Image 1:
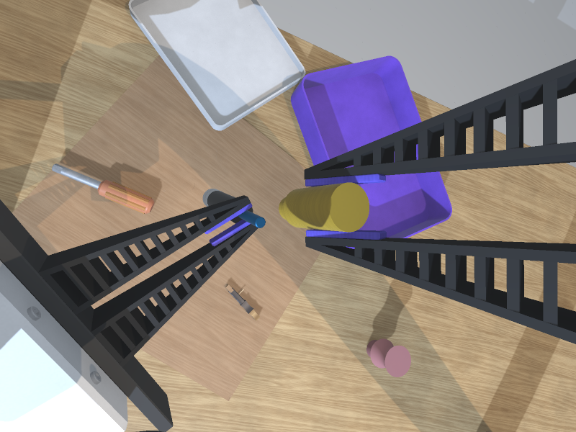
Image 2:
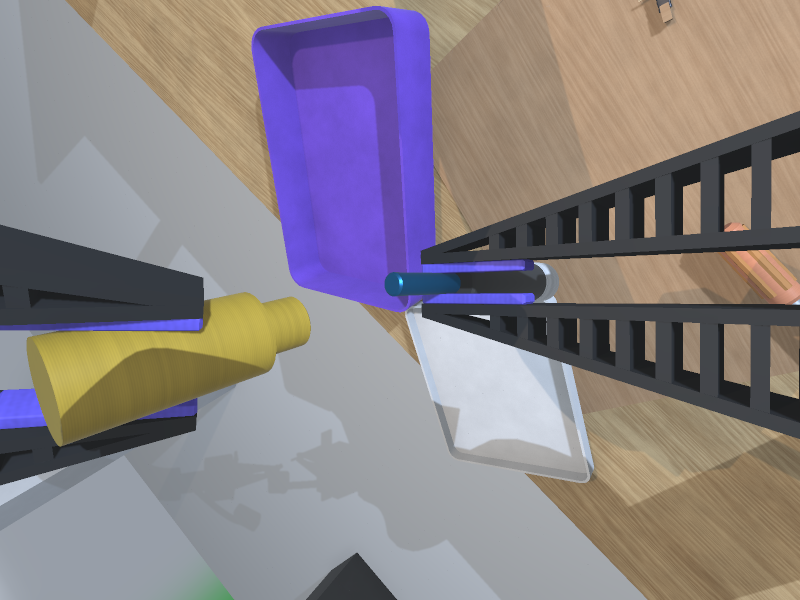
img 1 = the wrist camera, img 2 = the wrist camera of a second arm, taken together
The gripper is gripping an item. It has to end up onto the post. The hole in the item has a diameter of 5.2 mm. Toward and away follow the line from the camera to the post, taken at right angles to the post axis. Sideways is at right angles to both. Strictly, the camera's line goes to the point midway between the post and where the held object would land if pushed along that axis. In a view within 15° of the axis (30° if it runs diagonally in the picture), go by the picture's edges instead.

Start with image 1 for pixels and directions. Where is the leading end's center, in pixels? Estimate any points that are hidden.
[289, 208]
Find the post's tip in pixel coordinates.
[260, 222]
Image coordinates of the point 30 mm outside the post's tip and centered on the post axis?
[294, 239]
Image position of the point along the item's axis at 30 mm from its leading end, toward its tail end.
[333, 207]
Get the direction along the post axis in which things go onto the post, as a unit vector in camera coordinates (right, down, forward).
[-0.48, -0.19, 0.86]
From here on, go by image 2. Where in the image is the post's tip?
[391, 284]
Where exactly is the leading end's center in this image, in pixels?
[296, 320]
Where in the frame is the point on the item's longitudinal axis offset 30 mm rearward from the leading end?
[117, 371]
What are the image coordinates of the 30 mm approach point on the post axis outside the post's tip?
[266, 286]
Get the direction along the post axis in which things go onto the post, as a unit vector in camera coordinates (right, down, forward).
[0.64, -0.04, 0.77]
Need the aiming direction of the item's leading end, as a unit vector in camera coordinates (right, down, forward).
[0.67, -0.20, 0.71]
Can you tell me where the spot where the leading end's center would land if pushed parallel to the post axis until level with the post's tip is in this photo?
[365, 314]
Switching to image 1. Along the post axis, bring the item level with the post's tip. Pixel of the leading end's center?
[269, 201]
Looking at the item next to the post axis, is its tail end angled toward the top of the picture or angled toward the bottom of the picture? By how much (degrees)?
up, 9°
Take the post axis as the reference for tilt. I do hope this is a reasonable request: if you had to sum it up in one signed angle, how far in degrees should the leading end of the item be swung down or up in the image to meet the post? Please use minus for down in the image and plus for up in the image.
+9°
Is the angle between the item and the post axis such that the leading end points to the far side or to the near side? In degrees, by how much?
far side, 5°
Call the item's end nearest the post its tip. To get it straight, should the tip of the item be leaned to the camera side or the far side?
Lean it 5° to the camera side.
